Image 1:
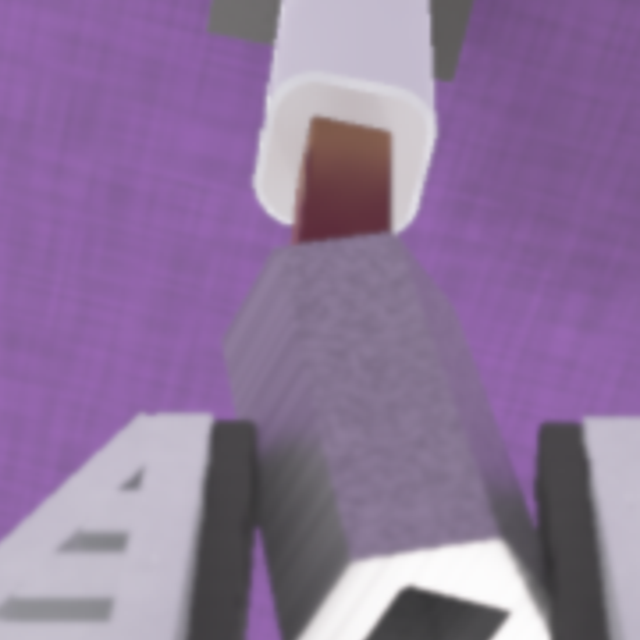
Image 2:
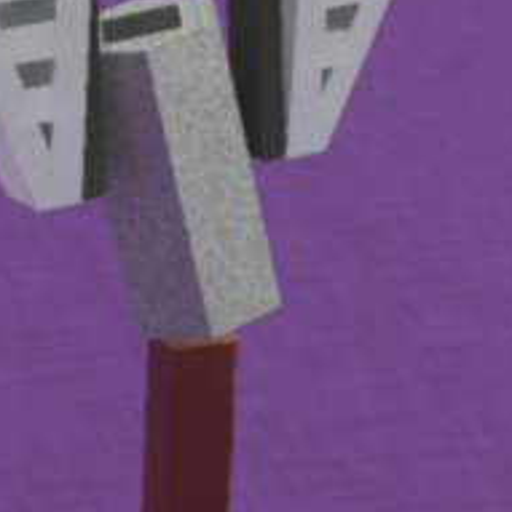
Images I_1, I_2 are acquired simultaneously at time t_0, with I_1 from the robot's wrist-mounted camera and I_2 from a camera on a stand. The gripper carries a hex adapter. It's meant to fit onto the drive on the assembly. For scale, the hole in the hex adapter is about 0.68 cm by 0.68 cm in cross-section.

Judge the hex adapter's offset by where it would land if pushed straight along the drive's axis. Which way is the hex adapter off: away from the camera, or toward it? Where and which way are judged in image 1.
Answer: toward
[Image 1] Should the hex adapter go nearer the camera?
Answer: No
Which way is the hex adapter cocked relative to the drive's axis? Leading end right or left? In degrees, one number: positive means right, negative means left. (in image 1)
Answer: -12
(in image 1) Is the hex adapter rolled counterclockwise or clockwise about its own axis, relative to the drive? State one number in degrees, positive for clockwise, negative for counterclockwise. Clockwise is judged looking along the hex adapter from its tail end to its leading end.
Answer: 15
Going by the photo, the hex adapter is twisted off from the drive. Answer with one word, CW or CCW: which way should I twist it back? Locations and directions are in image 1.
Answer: CCW
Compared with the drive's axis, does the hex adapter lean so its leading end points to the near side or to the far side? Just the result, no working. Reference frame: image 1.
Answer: near side
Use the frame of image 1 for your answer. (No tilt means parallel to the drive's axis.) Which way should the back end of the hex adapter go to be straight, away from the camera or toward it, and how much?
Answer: Toward the camera, 8 degrees.
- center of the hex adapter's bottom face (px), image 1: (338, 321)
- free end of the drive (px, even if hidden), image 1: (334, 330)
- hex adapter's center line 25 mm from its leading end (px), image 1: (421, 617)
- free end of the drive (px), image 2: (192, 329)
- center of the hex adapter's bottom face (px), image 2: (206, 307)
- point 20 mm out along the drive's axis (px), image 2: (201, 118)
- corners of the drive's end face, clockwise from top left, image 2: (146, 317), (214, 309), (239, 340), (170, 349)
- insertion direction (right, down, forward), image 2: [-0.03, 0.93, 0.35]
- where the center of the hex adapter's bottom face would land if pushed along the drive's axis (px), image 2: (204, 341)
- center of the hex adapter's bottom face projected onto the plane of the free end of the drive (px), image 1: (339, 296)
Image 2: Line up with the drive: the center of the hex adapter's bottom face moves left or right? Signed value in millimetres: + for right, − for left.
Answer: -1
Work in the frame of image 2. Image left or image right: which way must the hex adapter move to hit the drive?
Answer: Image left
